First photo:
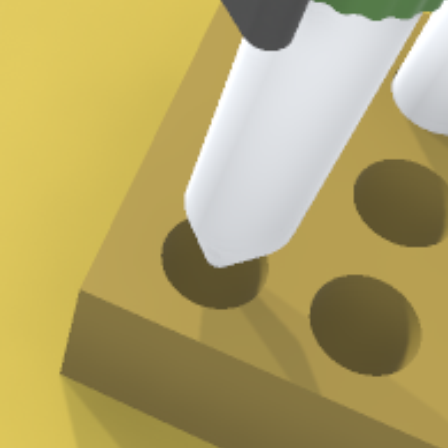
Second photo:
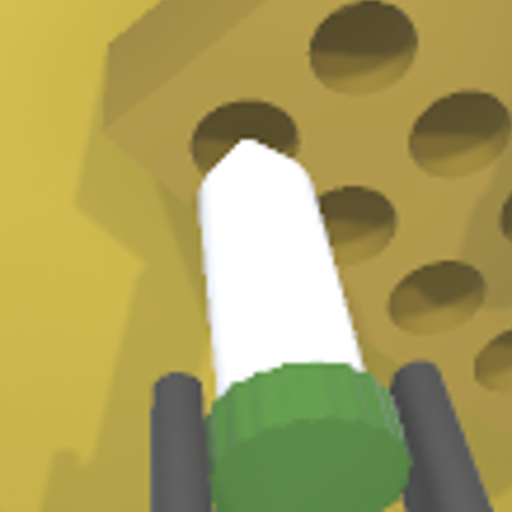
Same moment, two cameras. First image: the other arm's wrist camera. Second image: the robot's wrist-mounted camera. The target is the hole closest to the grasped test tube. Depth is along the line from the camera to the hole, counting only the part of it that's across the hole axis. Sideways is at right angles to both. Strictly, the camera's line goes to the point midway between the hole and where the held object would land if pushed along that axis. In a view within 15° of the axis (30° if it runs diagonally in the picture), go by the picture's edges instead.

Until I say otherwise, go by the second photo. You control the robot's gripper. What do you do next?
It's lined up and straight, so slide it straight in.
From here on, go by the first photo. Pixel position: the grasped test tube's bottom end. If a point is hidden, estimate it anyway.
[218, 255]
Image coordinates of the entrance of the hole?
[214, 260]
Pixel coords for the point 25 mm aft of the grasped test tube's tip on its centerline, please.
[254, 179]
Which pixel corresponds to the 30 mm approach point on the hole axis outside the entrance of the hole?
[257, 168]
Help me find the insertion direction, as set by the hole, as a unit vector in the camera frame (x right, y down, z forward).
[0.00, 0.50, 0.87]
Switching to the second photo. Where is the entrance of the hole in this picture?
[245, 145]
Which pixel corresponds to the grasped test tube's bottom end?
[247, 150]
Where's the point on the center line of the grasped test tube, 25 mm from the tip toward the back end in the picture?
[261, 223]
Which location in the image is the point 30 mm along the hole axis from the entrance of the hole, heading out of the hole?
[260, 233]
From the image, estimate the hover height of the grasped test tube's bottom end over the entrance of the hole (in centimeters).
0.19
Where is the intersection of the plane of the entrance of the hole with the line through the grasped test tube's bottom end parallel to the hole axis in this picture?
[246, 145]
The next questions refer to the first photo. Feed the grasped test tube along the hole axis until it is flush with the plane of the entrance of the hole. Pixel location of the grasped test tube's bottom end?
[216, 260]
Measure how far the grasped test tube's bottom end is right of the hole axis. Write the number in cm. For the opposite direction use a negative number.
0.02
